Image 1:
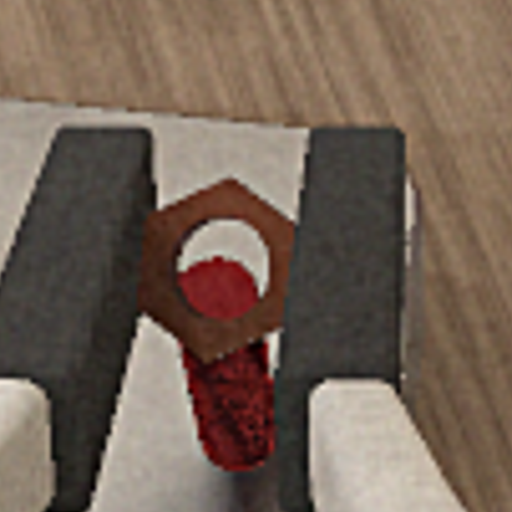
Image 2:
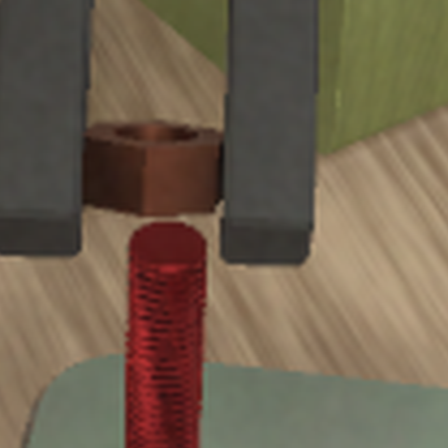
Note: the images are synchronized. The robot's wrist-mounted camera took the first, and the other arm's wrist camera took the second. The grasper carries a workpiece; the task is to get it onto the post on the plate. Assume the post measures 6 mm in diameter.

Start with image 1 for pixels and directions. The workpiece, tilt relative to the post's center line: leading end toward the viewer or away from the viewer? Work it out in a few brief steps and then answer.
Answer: Leading end at [227, 269]
10 mm back along its center line: [208, 268]
If it were straight, that would be at [214, 190]
The difference has a component of 66.2 px toward the viewer
At about 15.06 px/mm, that's 66.2 / 15.06 = 4.4 mm
Its upper end leans asin(4.4 / 10) = 26° that way, so its leading end points away from the viewer
Final answer: away

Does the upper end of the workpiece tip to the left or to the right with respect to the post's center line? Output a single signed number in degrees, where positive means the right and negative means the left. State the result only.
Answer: -6

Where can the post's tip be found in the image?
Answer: [214, 296]

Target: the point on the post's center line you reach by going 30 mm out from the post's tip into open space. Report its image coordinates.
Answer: [167, 37]

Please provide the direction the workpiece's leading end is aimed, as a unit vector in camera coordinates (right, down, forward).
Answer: [-0.01, 0.22, 0.98]

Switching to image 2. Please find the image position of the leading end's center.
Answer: [152, 202]

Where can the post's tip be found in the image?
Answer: [167, 243]

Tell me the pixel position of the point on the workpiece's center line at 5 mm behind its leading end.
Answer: [155, 135]

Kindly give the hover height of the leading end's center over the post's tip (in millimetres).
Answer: 3.8

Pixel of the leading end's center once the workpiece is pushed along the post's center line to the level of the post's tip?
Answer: [151, 242]

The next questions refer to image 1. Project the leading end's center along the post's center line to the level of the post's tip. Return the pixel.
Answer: [232, 296]

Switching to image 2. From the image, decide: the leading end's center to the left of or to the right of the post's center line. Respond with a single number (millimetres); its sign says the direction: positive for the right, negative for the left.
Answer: -1.2

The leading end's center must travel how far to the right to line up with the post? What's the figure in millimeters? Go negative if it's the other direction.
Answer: 1.2
